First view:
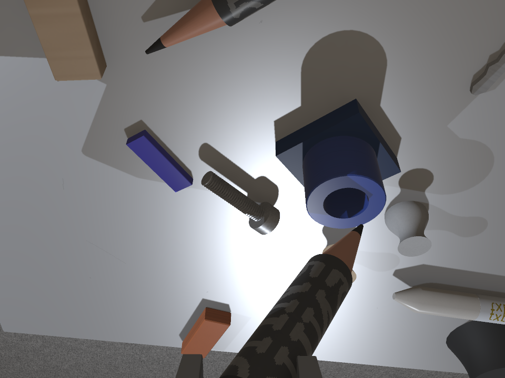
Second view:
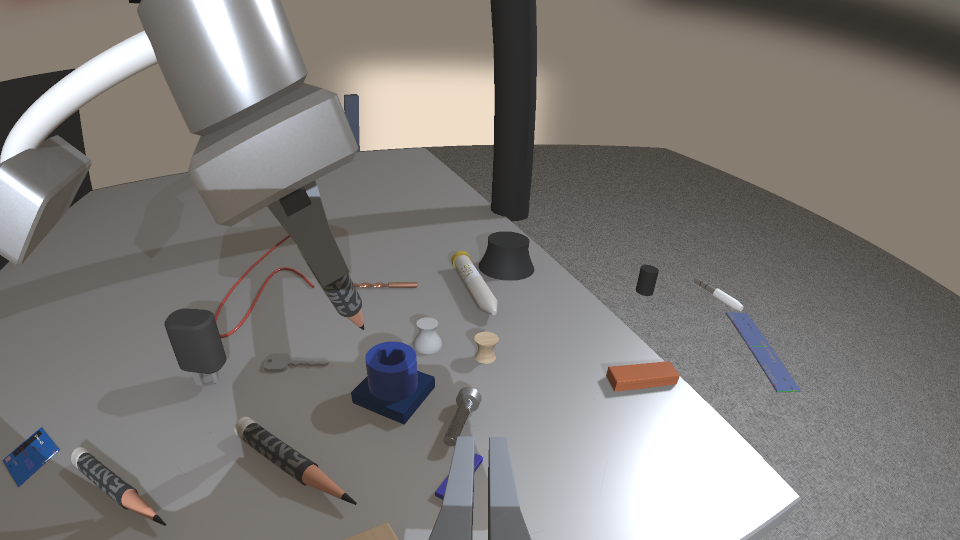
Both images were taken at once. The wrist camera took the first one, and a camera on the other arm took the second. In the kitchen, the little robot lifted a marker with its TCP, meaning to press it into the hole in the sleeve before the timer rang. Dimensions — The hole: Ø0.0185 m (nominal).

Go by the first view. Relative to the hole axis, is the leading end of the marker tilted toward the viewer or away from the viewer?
away

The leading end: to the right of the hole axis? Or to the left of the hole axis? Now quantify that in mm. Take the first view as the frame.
right, 4.2 mm

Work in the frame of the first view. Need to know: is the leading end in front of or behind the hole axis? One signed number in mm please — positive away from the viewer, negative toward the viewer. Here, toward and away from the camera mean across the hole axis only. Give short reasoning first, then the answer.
The first view: leading end at [361, 225], hole at [345, 203]
The second view: leading end at [363, 329], hole at [390, 356]
Let g be the gap along the axis, d the offset away from the first view's camera, and s the offset to the right in the first view
s ≈ 4.2 mm
In the first view it looks 8.5 mm out along the axis: 0.74 g + 0.67 d - 0.01 s = 8.5
In the second view it looks -14.9 mm across the axis (right is positive): 0.84 d - 0.55 s = -14.9
Solving: g = 25.1 mm, d = -15.0 mm
Answer: -15.0

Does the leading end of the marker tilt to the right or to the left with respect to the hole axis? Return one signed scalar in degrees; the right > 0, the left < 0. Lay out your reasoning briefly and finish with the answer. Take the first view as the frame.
Leading end at [361, 225]
50 mm back along its center line: [307, 307]
If it were straight, that would be at [388, 364]
The difference has a component of 68.0 px to the left
At about 3.74 px/mm, that's 68.0 / 3.74 = 18.2 mm
Its tail end leans asin(18.2 / 50) = 21° that way, so its leading end points to the right
Answer: 21

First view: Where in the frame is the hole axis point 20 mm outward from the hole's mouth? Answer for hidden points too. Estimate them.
[352, 242]

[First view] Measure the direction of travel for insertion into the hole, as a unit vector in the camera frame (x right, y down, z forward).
[0.01, -0.71, 0.70]

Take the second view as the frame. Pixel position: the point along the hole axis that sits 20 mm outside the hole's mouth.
[388, 329]

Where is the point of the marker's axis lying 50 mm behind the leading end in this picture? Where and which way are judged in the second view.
[340, 290]

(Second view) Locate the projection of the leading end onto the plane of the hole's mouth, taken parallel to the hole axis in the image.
[367, 362]

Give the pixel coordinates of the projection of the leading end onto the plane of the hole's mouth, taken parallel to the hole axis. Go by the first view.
[352, 175]

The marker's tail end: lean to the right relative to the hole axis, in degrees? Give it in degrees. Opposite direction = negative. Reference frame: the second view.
-10
